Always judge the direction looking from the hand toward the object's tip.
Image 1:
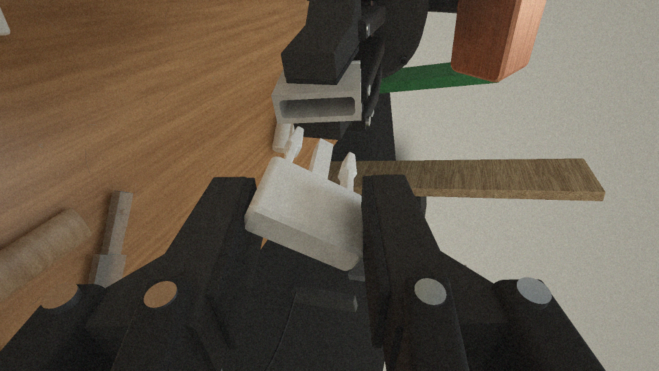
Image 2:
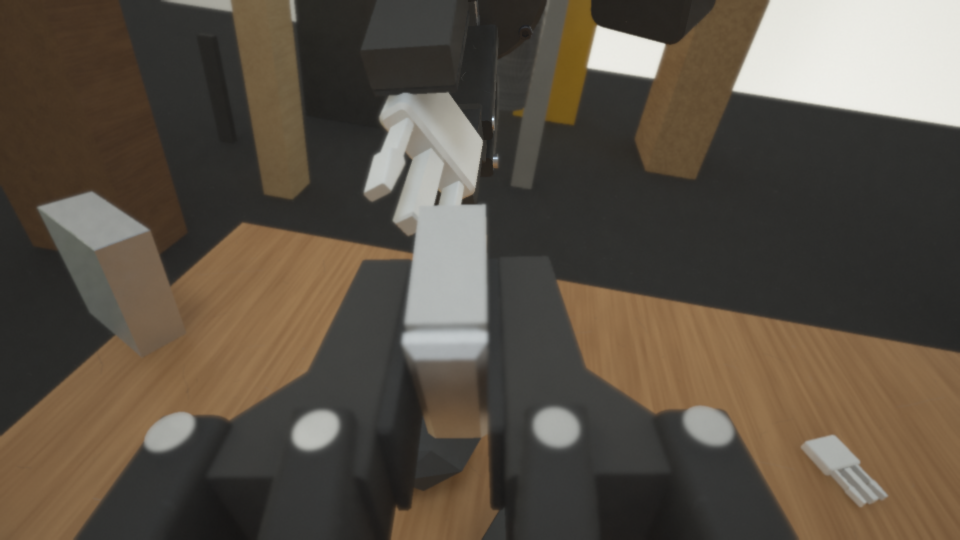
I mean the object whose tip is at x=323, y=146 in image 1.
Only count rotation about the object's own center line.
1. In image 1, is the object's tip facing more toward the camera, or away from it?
away

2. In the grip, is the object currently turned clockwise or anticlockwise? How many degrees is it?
clockwise, 28°
